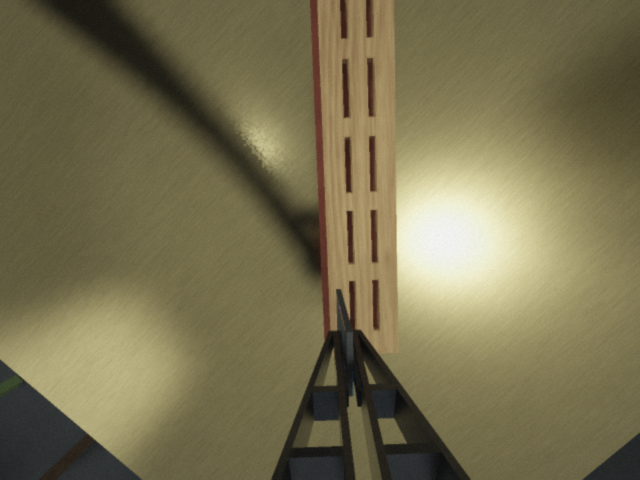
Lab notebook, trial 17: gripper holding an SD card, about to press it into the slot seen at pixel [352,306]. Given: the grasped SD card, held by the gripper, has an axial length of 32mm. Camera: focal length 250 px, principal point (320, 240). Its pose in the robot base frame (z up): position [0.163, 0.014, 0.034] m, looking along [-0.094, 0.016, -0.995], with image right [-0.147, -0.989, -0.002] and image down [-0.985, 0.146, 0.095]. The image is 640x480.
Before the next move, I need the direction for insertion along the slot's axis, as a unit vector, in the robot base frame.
[0.00, 0.00, -1.00]

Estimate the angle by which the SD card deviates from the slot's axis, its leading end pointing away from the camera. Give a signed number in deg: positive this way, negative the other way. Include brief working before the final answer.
If it were straight, the SD card would be seen about 22° from end-on
It's seen about 30° from end-on
Its rear end leans 30 - 22 = 8° farther from the camera, so its leading end points closer to the camera
Answer: -8

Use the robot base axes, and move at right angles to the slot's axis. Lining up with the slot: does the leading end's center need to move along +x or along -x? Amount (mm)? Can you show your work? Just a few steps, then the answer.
Move right ≈ 6.9 mm, along [0.12, -0.99, 0.00]
Move farther from the camera ≈ 1.6 mm, along [-0.99, -0.12, 0.00]
x: 6.9 × 0.12 + 1.6 × -0.99 = -0.8 mm
Answer: -x, 0.8 mm

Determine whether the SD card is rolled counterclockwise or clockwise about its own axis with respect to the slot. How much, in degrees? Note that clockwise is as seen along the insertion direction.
0 deg

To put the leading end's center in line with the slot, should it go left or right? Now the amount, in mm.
right, 6.9 mm

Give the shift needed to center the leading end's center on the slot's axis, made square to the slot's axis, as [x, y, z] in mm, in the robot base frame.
[-0.8, -7.0, 0.0]
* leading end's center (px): (339, 313)
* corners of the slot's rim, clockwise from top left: (348, 281), (354, 281), (356, 331), (350, 331)
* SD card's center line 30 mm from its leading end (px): (349, 361)
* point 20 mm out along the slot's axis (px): (358, 324)
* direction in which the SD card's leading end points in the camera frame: [-0.04, -0.23, 0.97]
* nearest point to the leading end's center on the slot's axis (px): (354, 313)
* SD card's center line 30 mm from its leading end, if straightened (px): (345, 349)
